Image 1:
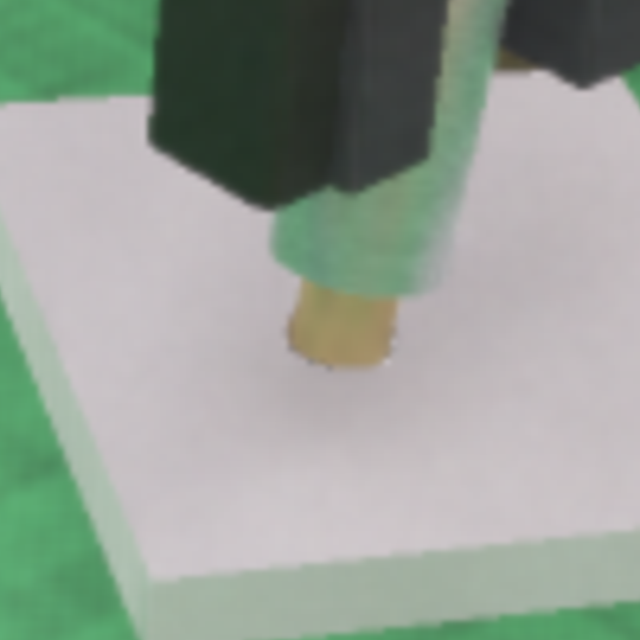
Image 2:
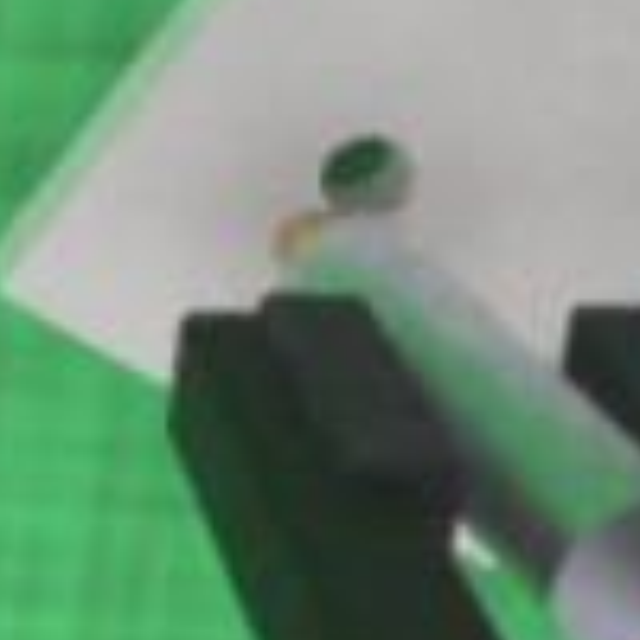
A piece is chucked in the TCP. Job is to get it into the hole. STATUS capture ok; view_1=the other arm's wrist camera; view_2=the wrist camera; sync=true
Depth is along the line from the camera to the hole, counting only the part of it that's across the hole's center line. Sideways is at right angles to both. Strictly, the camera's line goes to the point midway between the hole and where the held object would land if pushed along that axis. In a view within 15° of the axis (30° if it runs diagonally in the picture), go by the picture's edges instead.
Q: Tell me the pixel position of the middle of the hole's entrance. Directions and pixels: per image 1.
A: (340, 334)
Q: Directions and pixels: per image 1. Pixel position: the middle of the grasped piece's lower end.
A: (338, 346)
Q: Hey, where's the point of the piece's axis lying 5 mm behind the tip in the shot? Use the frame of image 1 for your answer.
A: (355, 265)
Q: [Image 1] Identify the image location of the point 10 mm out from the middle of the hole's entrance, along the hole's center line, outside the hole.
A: (358, 184)
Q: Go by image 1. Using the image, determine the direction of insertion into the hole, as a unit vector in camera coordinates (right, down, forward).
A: [-0.13, 0.83, 0.54]
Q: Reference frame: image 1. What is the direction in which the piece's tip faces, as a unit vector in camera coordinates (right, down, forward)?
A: [-0.21, 0.89, 0.40]
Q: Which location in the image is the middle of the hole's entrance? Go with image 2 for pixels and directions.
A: (367, 180)
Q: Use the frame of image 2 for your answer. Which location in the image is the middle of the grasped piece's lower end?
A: (309, 245)
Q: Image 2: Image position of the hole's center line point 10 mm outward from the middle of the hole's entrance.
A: (417, 256)
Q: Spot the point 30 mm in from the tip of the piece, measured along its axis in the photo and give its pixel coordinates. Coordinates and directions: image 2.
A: (569, 507)
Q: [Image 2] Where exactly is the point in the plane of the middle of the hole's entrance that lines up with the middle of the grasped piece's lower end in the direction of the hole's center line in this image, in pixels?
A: (297, 224)
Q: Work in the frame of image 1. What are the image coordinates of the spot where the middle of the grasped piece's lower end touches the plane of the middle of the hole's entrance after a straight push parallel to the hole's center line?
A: (333, 388)
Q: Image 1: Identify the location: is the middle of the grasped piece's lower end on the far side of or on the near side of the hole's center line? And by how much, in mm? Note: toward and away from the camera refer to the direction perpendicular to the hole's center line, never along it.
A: near side, 5 mm
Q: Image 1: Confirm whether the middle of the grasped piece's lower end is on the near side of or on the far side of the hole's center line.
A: near side
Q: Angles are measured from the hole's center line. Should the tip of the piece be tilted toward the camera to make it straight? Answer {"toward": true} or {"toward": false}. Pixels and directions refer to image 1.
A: {"toward": false}
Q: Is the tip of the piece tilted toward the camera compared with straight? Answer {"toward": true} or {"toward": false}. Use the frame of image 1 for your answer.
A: {"toward": true}
